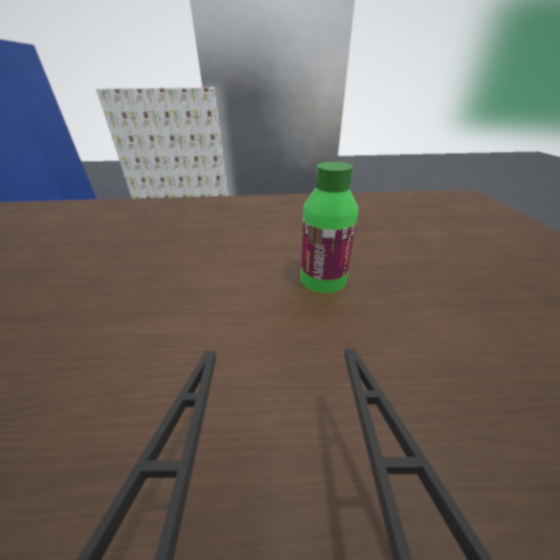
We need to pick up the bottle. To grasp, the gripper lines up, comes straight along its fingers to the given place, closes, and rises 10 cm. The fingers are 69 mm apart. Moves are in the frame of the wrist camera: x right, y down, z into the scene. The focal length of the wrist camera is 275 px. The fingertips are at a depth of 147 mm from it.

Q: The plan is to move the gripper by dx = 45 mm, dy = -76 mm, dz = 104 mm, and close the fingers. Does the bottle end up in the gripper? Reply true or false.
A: true
